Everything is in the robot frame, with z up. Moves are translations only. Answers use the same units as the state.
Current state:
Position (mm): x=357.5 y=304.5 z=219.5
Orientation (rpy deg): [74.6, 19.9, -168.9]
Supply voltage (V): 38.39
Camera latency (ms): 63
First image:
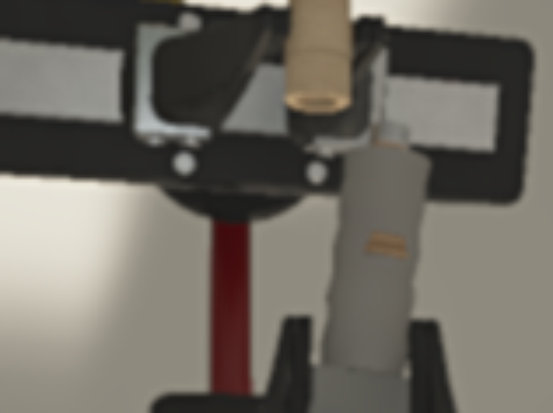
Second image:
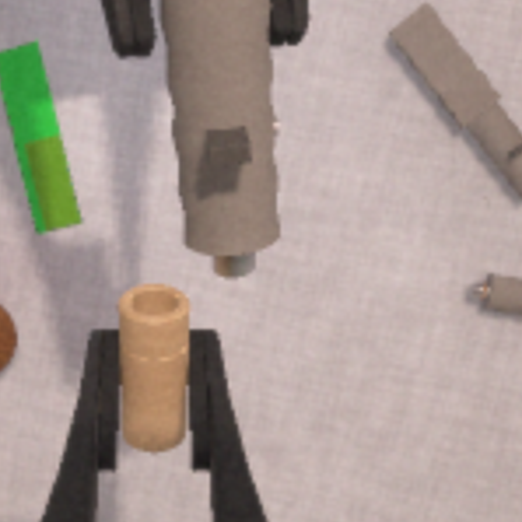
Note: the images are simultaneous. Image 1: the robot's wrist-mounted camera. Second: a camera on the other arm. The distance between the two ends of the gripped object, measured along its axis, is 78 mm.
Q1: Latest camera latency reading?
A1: 63 ms
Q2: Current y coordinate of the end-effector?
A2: 304.5
